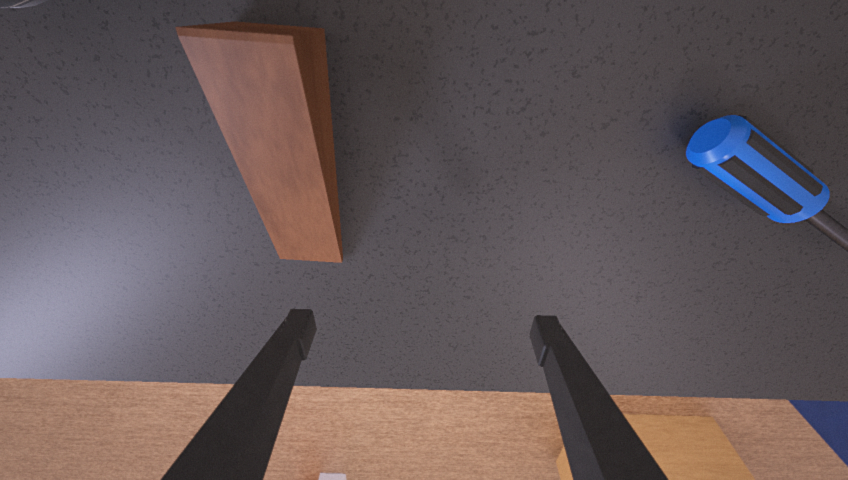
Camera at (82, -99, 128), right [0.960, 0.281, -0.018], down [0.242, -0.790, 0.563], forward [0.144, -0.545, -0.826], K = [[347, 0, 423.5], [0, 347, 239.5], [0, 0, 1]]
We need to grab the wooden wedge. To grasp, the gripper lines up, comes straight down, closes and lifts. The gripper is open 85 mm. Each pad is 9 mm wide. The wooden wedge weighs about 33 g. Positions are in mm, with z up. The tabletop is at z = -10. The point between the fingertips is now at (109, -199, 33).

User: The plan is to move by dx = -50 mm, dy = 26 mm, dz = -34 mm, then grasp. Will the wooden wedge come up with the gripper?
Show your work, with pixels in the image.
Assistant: Open fingertips: (222, 191) and (428, 196)
Their height above the table: 10 mm
Way in: clear.
The fingers overlap it by 7 mm from their tips.
Width at the pads: 31 mm
Once gripped, the pads press on it about 5° from head-on.
Weight: about 33 g
Center of mass: (284, 139), 23 mm horizontally from the middle of where it's gripped
The pads can hold that.
Answer: Yes.
